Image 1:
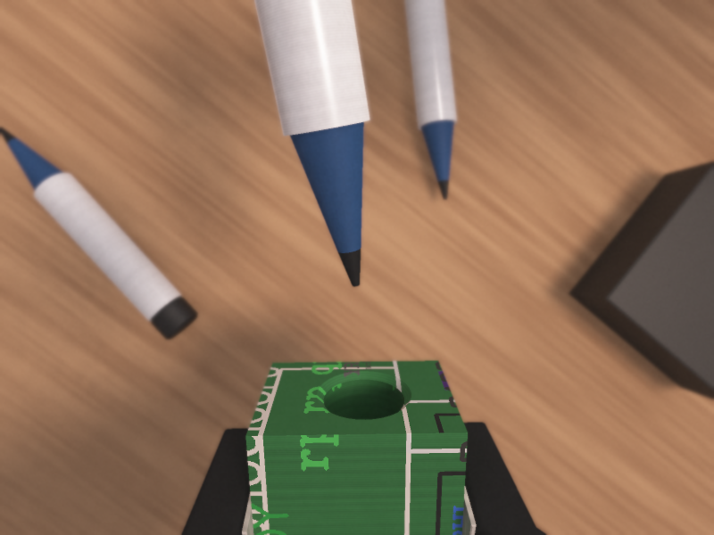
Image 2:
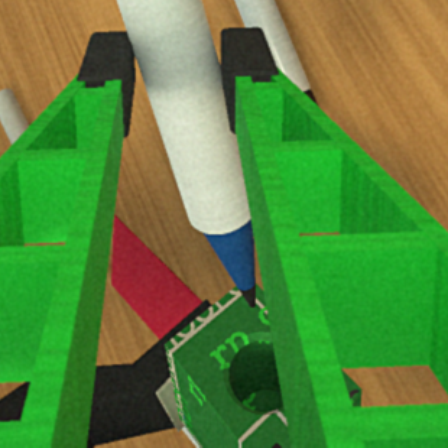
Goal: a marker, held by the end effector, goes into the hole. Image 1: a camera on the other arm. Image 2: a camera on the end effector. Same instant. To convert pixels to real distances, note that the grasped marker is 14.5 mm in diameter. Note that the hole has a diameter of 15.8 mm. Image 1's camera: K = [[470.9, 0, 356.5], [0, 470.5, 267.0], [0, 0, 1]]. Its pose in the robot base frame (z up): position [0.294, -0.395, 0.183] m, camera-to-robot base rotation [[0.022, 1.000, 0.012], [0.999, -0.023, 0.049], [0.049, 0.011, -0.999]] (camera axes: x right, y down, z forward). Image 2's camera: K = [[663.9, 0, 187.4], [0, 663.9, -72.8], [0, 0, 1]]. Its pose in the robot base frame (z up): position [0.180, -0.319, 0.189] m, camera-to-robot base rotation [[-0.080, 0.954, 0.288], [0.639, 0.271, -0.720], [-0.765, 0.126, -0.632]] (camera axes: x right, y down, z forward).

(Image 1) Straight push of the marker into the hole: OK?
Not yet. Tilt the marker's back end 9° right and 4° to the far side, pivoting on its leading end. Shift the marker 1.3 mm right. Then push it straight in.
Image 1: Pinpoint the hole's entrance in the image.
(364, 393)
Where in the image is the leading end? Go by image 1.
(356, 285)
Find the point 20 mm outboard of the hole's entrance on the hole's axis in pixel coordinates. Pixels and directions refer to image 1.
(363, 295)
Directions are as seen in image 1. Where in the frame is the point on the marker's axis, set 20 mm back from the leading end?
(335, 176)
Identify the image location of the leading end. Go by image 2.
(252, 305)
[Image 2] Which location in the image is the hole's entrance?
(262, 371)
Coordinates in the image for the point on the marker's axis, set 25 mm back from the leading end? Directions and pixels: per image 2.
(225, 217)
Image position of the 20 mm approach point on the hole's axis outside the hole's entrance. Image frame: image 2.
(257, 315)
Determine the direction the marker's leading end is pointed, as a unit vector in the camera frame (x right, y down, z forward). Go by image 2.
[0.25, 0.91, 0.34]
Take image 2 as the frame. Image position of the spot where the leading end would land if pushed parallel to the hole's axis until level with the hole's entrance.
(258, 366)
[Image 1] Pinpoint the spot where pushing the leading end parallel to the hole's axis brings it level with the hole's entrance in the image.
(357, 393)
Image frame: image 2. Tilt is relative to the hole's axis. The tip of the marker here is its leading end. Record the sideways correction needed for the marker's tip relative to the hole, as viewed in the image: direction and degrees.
Left, 8°
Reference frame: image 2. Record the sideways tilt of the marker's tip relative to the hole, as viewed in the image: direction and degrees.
Right, 8°
